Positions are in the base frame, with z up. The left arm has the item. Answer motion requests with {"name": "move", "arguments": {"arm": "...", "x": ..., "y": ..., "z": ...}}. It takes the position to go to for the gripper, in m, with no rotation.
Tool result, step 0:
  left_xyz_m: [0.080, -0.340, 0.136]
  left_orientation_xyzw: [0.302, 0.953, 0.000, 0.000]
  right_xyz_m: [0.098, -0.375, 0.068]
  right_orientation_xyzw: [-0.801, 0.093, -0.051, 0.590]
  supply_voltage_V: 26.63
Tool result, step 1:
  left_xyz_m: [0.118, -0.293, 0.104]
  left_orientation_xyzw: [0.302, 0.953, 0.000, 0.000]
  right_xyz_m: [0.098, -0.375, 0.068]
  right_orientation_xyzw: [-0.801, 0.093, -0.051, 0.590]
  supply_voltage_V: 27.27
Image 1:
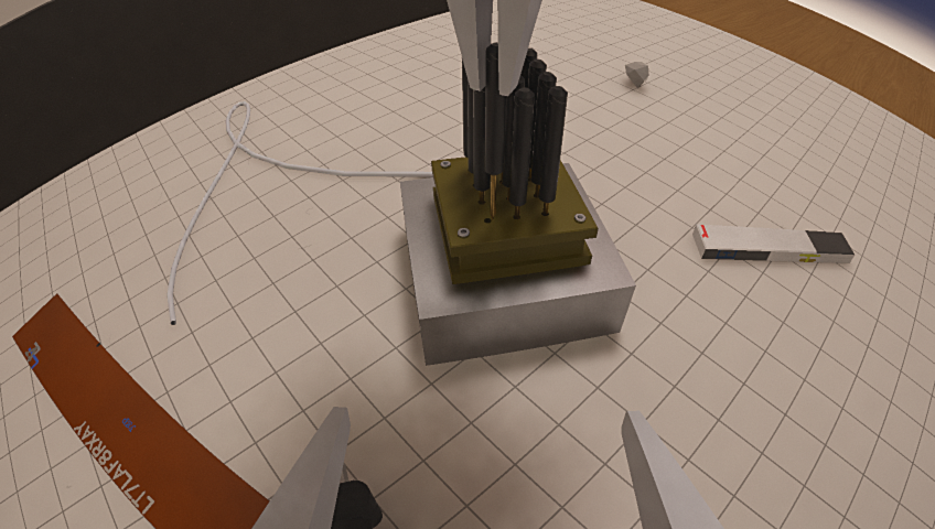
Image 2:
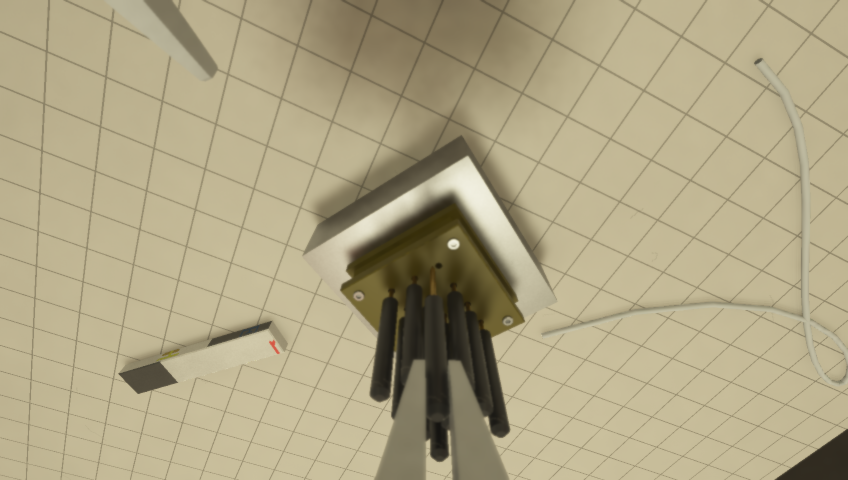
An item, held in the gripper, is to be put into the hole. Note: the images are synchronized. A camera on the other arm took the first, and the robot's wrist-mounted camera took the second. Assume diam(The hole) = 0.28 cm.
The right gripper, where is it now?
[0.098, -0.375, 0.068]

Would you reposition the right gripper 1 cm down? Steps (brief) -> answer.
Now at [0.098, -0.375, 0.068]
Move by [0.000, 0.000, -0.010]
x: 0.098 + 0.000 = 0.098
y: -0.375 + 0.000 = -0.375
z: 0.068 - 0.010 = 0.058
Answer: {"name": "move", "arguments": {"arm": "right", "x": 0.098, "y": -0.375, "z": 0.058}}

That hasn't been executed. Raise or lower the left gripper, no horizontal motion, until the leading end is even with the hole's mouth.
{"name": "move", "arguments": {"arm": "left", "x": 0.118, "y": -0.293, "z": 0.101}}
